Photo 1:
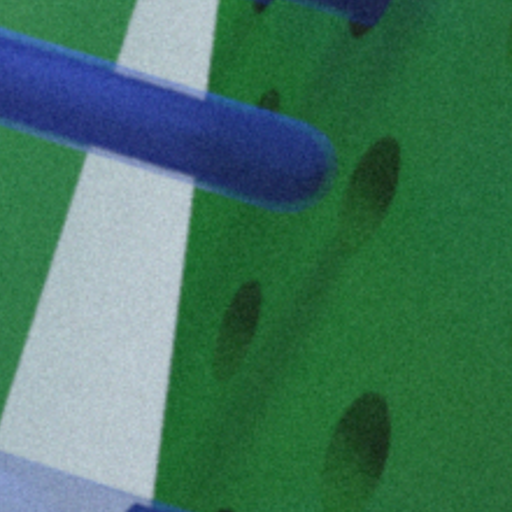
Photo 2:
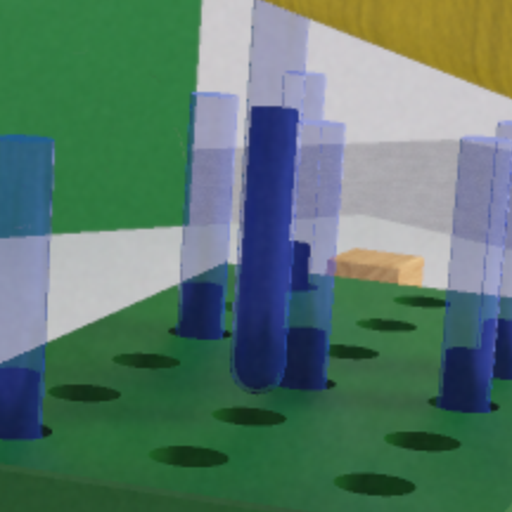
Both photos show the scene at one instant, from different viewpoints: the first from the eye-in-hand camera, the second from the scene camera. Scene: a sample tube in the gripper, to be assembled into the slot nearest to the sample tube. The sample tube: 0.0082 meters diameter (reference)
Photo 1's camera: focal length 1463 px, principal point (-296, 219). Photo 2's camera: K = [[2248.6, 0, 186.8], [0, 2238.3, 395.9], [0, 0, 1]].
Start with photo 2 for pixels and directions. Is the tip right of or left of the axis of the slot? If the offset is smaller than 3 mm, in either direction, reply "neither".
neither
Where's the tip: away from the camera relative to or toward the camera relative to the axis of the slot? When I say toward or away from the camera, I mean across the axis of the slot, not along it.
Toward
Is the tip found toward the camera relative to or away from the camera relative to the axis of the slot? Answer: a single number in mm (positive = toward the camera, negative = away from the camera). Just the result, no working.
+0.6
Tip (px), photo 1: (331, 180)
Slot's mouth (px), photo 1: (367, 195)
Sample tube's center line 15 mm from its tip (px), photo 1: (168, 129)
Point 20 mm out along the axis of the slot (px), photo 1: (152, 127)
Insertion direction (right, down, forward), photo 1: [0.95, 0.31, -0.04]
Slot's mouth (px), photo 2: (249, 416)
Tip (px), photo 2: (255, 393)
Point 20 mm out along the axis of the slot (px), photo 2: (257, 286)
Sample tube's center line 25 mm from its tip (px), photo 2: (266, 228)
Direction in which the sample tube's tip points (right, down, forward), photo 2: [-0.06, 0.97, 0.24]
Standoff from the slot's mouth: 3.8 mm
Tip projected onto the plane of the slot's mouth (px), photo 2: (254, 417)
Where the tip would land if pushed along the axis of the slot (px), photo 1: (372, 193)
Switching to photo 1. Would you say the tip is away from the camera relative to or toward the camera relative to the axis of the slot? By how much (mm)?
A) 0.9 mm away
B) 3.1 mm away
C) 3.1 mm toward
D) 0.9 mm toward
D
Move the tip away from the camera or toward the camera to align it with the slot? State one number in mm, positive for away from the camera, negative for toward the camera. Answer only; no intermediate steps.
+0.9
